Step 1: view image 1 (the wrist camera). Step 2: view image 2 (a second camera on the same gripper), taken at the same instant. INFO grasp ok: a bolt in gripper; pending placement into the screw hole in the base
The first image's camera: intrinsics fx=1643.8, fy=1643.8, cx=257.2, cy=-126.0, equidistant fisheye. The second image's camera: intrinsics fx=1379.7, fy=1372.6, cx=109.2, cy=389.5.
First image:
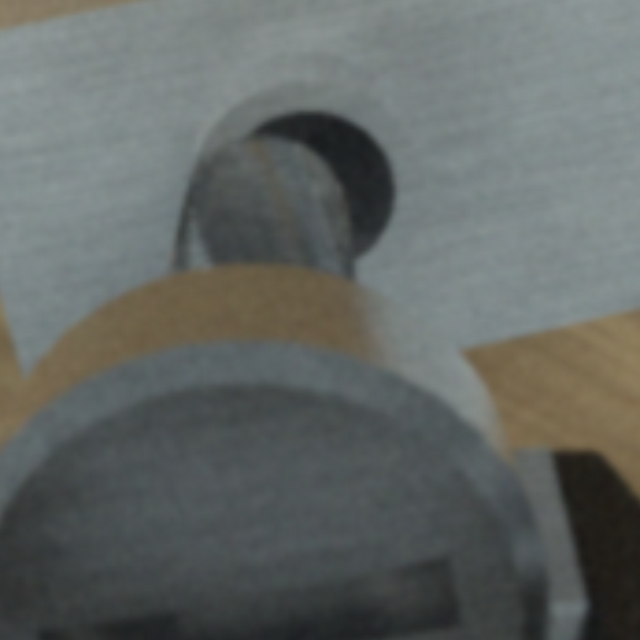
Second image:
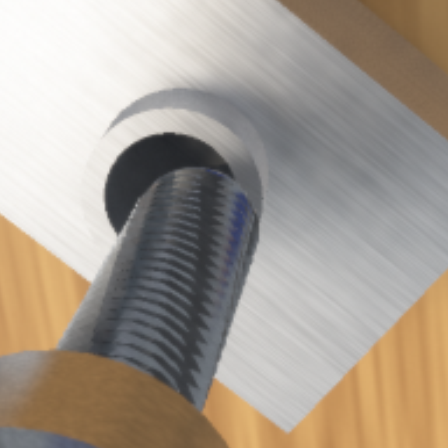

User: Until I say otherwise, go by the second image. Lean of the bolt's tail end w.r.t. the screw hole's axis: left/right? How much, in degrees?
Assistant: left, 2°
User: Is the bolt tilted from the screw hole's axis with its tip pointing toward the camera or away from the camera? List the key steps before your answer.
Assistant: Tip at (197, 224)
50 mm back along its center line: (115, 412)
If it were straight, that would be at (141, 386)
The difference has a component of 35.0 px away from the camera
At about 9.57 px/mm, that's 35.0 / 9.57 = 3.7 mm
Its tail end leans asin(3.7 / 50) = 4° that way, so its tip points toward the camera
Final answer: toward
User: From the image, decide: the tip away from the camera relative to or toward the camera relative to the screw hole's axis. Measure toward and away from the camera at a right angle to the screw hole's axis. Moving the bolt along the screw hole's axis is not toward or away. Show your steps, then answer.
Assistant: The second image: tip at (197, 224), screw hole at (170, 199)
The first image: tip at (264, 210), screw hole at (308, 194)
Let g be the gap along the axis, d the offset away from the second image's camera, and s the offset to the right in the second image
s ≈ 4.3 mm
In the second image it looks 1.6 mm out along the axis: 0.31 g + 0.95 d - 0.04 s = 1.6
In the first image it looks 1.1 mm out along the axis: 0.33 g - 0.86 d + 0.4 s = 1.1
Solving: g = 1.6 mm, d = 1.3 mm
Final answer: away
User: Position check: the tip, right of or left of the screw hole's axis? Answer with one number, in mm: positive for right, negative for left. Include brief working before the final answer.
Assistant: Tip at (197, 224), screw hole at (170, 199)
Gap along the axis ≈ 1.7 mm
Pushed straight in, it lands at (198, 220)
Its miss has a component of 33.8 px right
Scale that way ≈ 7.92 px/mm
Offset = 33.8 / 7.92 = 4.3 mm
Final answer: +4.3
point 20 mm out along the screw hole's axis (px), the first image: (315, 268)
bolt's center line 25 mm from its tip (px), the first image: (261, 288)
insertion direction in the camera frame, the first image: [0.00, -0.14, 0.99]
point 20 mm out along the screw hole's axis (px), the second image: (149, 249)
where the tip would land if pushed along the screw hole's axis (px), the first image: (264, 204)
